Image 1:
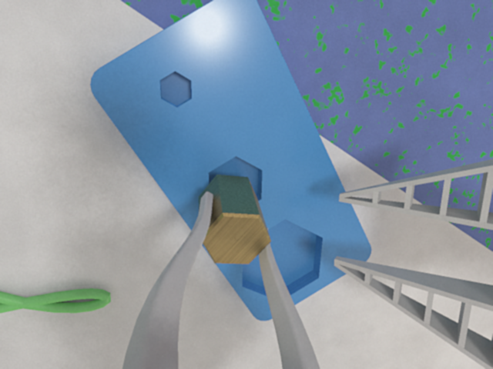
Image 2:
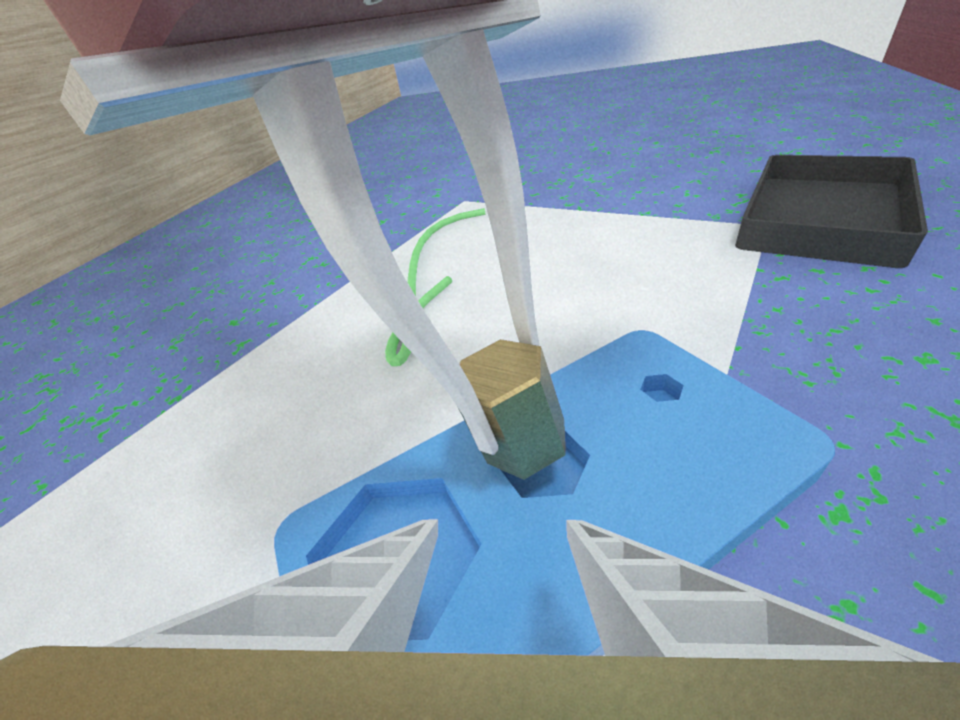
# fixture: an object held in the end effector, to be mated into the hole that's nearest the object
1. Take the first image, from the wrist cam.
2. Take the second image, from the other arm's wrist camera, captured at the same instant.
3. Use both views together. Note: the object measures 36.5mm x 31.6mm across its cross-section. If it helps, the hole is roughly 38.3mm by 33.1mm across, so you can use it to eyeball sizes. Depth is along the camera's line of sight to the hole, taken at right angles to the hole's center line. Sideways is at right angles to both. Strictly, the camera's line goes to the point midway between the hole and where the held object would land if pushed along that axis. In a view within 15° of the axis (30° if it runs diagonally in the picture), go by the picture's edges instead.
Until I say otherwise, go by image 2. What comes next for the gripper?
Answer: Swing the object's tail end 11 deg right and 3 deg to the near side, pivoting on its leading end. Turn it 23 deg clockwise, as seen from its tail end. Move the object 5.5 mm right and 5.1 mm to the near side. Then slide it straight in.
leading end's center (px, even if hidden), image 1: [228, 197]
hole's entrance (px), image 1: [235, 186]
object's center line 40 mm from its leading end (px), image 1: [236, 239]
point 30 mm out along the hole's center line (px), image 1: [245, 204]
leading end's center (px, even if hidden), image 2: [527, 443]
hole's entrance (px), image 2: [542, 459]
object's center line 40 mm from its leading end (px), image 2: [497, 371]
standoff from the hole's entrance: 4.6 mm
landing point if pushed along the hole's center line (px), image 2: [527, 450]
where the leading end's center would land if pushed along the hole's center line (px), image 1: [227, 195]
